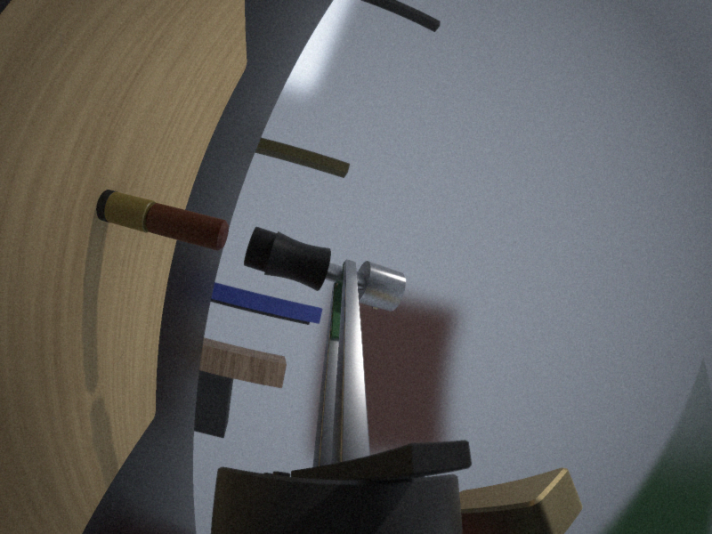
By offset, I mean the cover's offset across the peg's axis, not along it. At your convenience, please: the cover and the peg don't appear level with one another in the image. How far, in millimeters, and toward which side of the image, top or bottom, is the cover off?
Toward the bottom, 2 mm

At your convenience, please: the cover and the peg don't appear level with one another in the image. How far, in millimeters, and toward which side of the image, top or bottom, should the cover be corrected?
Toward the top, 2 mm

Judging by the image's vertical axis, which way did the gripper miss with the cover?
Down

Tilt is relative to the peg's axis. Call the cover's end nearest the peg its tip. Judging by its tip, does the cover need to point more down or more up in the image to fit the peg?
down

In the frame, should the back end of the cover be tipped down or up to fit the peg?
up

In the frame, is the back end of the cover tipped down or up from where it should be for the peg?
down
